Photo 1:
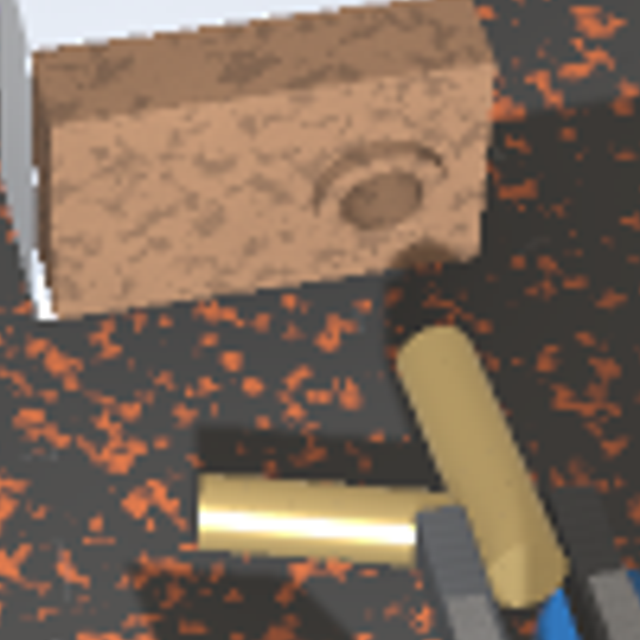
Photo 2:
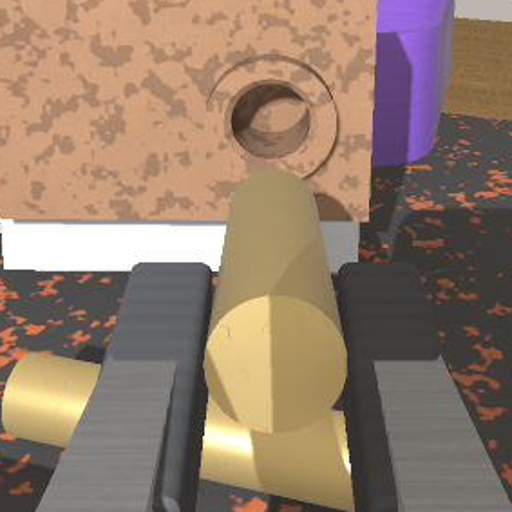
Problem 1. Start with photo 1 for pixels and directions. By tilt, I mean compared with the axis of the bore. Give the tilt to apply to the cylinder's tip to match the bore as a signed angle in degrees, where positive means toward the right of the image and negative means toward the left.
+2.8°
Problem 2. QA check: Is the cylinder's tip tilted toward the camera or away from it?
The tip is tilted 9.3° away from the camera.
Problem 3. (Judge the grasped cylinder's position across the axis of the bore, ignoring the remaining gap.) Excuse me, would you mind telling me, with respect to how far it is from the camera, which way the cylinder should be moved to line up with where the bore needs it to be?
Nearer the camera
